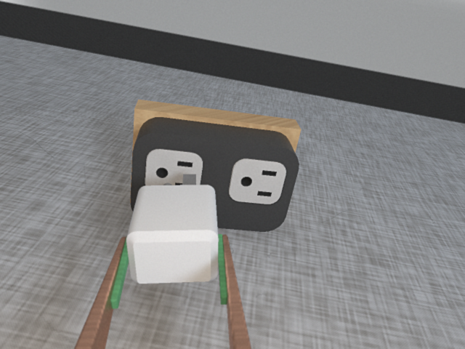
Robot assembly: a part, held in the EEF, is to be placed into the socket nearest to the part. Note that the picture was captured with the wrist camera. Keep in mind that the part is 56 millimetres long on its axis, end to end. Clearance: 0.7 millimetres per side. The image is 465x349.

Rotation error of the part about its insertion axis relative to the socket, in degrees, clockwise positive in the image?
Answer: -8
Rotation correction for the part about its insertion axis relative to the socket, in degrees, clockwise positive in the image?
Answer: +8
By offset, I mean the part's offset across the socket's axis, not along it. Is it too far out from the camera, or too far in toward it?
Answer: Too far out from the camera, 2.3 mm.
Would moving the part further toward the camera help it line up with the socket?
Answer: Yes
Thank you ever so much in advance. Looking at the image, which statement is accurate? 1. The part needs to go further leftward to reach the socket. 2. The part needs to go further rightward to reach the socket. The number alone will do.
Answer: 1
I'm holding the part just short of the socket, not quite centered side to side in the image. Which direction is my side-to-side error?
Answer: Rightward.
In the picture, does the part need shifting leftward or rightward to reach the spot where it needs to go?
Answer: It needs shifting leftward.
